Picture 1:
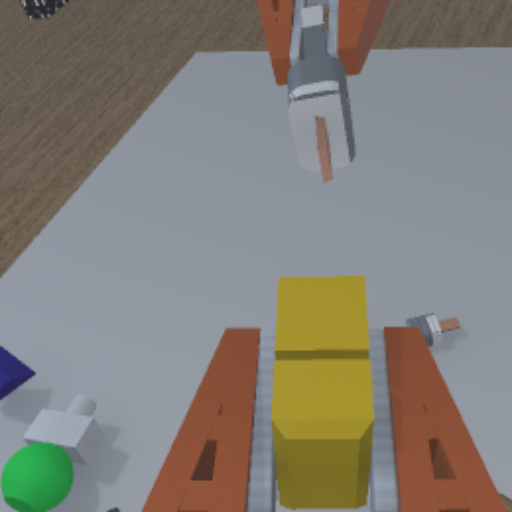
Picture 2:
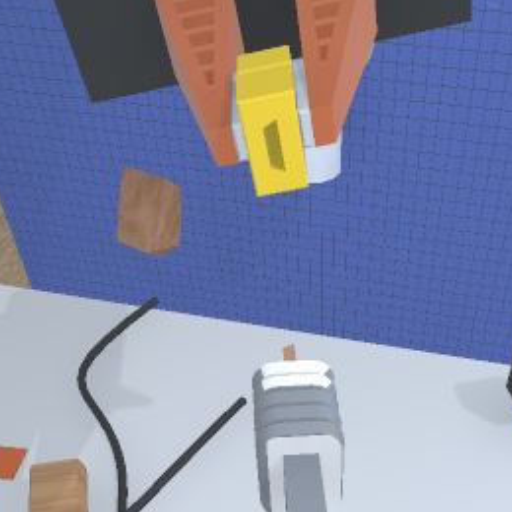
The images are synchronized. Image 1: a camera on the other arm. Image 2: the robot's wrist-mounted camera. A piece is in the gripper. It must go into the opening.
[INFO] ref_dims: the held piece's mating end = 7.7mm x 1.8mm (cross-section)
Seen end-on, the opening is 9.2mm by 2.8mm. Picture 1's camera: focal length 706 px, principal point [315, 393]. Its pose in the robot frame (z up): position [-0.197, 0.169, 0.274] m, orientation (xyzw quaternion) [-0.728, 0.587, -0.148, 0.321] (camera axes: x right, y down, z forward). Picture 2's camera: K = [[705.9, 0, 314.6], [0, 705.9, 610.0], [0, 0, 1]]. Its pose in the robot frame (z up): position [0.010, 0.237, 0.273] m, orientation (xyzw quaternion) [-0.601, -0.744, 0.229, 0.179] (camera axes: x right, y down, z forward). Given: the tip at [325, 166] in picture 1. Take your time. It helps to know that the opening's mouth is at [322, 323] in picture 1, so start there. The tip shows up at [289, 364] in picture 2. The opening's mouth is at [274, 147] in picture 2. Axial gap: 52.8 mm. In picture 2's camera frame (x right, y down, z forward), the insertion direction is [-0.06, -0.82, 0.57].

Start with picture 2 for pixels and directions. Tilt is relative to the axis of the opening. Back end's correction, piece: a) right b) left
b
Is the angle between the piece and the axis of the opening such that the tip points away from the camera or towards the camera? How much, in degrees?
1.7° away
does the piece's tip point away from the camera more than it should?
yes
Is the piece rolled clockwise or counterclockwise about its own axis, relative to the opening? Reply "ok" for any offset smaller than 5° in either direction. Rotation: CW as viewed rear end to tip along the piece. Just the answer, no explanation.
clockwise
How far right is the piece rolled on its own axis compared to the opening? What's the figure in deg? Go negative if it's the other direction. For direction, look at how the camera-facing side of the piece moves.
9.1
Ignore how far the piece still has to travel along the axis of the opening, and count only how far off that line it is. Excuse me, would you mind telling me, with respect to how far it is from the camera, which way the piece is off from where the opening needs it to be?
Too far from the camera
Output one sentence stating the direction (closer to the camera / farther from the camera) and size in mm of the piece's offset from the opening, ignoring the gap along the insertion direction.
The piece is 10.1 mm farther from the camera.
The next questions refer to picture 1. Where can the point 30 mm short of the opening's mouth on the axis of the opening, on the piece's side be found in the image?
[321, 191]
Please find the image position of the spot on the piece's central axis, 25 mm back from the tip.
[320, 98]
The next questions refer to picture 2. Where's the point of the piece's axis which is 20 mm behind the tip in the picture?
[298, 446]
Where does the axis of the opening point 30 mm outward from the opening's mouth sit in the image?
[278, 227]
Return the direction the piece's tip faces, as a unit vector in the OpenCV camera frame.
[-0.09, -0.80, 0.59]
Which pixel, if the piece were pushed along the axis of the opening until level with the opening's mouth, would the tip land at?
[280, 202]
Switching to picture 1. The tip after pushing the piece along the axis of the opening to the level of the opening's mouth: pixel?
[328, 374]
